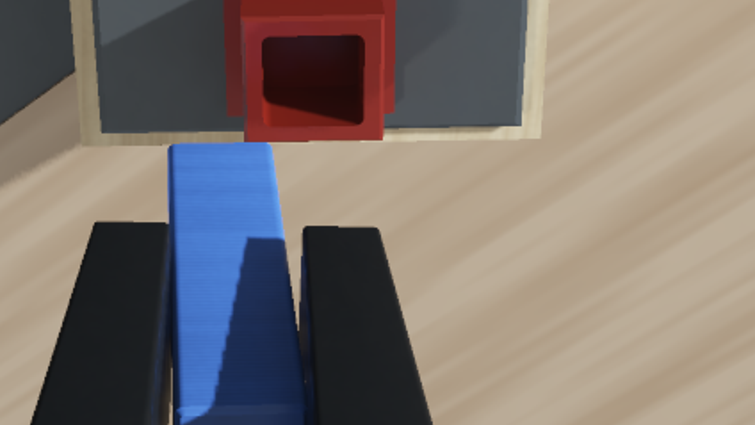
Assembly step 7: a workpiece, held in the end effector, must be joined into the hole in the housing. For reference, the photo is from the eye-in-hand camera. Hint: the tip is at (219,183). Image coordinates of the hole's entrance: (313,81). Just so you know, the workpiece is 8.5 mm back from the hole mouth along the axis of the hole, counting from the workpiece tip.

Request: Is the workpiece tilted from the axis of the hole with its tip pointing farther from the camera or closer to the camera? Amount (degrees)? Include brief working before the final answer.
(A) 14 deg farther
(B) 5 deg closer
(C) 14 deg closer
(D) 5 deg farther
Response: If it were straight, the workpiece would be seen about 31° from end-on
It's seen about 36° from end-on
Its rear end leans 36 - 31 = 5° farther from the camera, so its tip points closer to the camera
=> B

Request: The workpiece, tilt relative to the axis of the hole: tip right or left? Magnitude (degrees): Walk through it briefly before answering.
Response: Tip at (219,183)
30 mm back along its center line: (236,406)
If it were straight, that would be at (210,384)
The difference has a component of 25.4 px right
At about 12.73 px/mm, that's 25.4 / 12.73 = 2.0 mm
Its rear end leans asin(2.0 / 30) = 4° that way, so its tip points left
=> 4 deg left

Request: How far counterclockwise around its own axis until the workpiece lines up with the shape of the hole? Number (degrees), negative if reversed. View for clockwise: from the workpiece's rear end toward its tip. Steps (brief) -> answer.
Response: Across its tip, its midline runs from (172,184) to (265,182)
Matched to the hole, that would run from (172,185) to (265,180)
So it's rolled about 2° clockwise
=> 2

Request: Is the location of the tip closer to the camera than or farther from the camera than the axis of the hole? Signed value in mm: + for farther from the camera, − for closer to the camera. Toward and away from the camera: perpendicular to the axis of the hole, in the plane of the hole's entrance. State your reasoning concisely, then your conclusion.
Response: Tip at (219,183), hole at (313,81)
Gap along the axis ≈ 8.5 mm
Pushed straight in, it lands at (221,140)
Its miss has a component of 56.9 px farther from the camera
Scale that way ≈ 8.65 px/mm
Offset = 56.9 / 8.65 = 6.6 mm
=> 6.6

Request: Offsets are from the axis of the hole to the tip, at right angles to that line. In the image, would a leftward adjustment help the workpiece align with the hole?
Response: No

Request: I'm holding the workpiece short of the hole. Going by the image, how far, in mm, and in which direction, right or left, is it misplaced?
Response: 9.5 mm, left

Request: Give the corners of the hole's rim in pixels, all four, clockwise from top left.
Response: (261,36), (364,34), (364,125), (263,127)

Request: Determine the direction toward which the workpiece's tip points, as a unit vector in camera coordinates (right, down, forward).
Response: [-0.04, -0.46, 0.89]

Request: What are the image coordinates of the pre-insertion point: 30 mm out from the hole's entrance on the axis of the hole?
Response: (327,250)

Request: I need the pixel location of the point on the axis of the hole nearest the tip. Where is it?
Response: (316,122)
